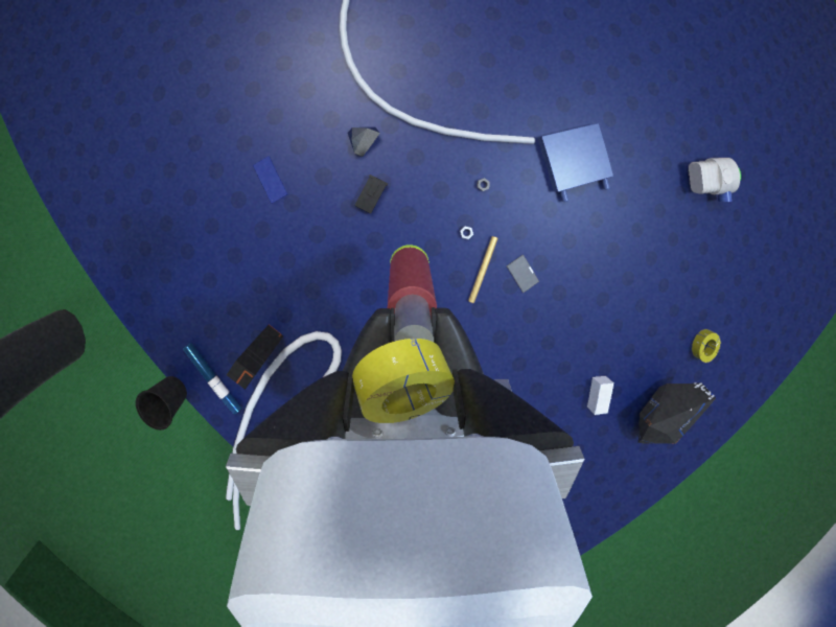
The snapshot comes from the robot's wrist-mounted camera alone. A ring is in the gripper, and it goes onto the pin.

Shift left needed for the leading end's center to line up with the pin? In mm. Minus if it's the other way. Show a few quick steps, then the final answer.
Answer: Leading end at [397, 367], pin at [414, 342]
Gap along the axis ≈ 13.8 mm
Pushed straight on, it lands at [397, 348]
Its miss has a component of 16.6 px left
Scale that way ≈ 2.43 px/mm
Offset = 16.6 / 2.43 = 6.8 mm
So: -6.8
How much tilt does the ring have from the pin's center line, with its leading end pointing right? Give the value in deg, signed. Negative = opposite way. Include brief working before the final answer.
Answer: Leading end at [397, 367]
10 mm back along its center line: [405, 389]
If it were straight, that would be at [397, 383]
The difference has a component of 7.9 px right
At about 2.73 px/mm, that's 7.9 / 2.73 = 2.9 mm
Its back end leans asin(2.9 / 10) = 17° that way, so its leading end points left
So: -17
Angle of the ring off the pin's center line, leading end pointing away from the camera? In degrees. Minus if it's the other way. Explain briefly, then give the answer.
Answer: If it were straight, the ring would be seen about 35° from end-on
It's seen about 59° from end-on
Its back end leans 59 - 35 = 24° away from the camera, so its leading end points towards the camera
So: -24
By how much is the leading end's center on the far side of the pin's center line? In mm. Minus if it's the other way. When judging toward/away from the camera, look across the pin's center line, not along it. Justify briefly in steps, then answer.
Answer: Leading end at [397, 367], pin at [414, 342]
Gap along the axis ≈ 13.8 mm
Pushed straight on, it lands at [397, 348]
Its miss has a component of 5.9 px away from the camera
Scale that way ≈ 2.07 px/mm
Offset = 5.9 / 2.07 = 2.9 mm
So: 2.9
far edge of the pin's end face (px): [414, 358]
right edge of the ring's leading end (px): [440, 355]
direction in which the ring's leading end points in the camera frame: [-0.33, -0.73, 0.60]
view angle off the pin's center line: 31°
